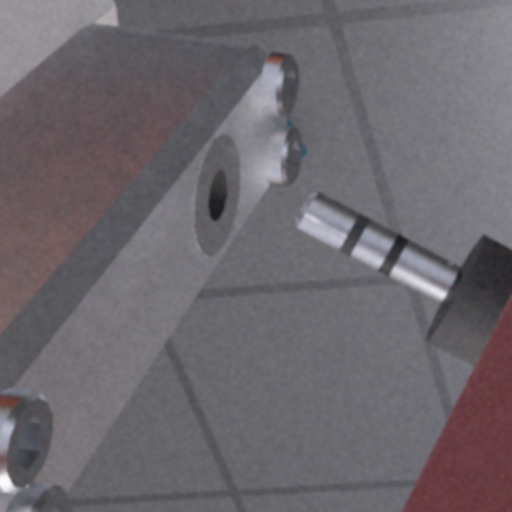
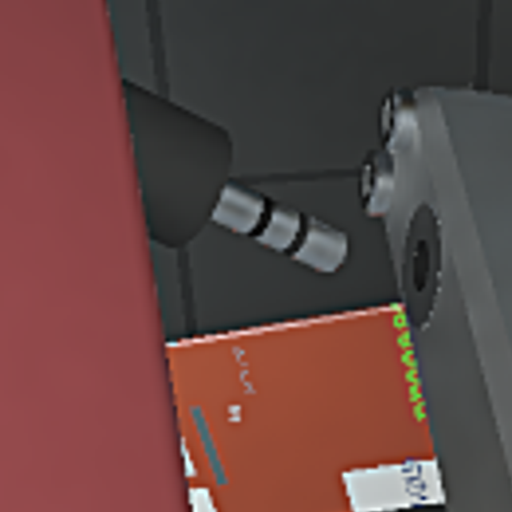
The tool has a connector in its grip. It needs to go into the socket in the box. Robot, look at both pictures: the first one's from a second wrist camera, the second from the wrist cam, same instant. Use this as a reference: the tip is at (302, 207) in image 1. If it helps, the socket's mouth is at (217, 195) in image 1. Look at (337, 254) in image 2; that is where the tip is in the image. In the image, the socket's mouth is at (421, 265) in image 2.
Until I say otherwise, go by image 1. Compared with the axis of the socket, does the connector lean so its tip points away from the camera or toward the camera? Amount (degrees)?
toward, 13°
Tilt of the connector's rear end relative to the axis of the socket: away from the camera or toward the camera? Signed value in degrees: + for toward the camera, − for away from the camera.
-13
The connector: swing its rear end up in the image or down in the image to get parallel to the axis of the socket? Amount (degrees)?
up, 21°
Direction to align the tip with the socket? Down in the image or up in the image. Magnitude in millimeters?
0.0 mm
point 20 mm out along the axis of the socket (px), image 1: (462, 228)
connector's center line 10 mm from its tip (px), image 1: (412, 265)
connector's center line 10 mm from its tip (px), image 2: (236, 206)
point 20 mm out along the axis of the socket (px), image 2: (177, 236)
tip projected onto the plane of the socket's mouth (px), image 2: (421, 264)
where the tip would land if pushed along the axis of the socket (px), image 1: (218, 196)
